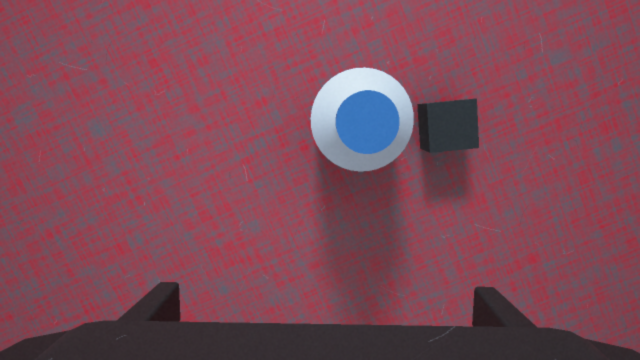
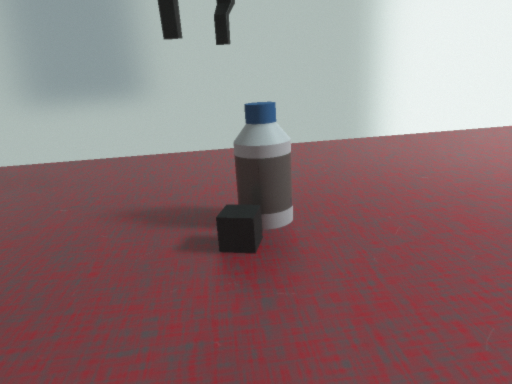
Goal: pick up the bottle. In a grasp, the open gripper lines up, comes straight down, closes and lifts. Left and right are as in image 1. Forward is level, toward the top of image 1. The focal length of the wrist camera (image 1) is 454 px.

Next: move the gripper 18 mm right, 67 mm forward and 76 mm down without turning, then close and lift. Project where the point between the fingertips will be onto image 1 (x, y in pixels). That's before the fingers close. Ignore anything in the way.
(363, 105)

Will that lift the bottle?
Yes.
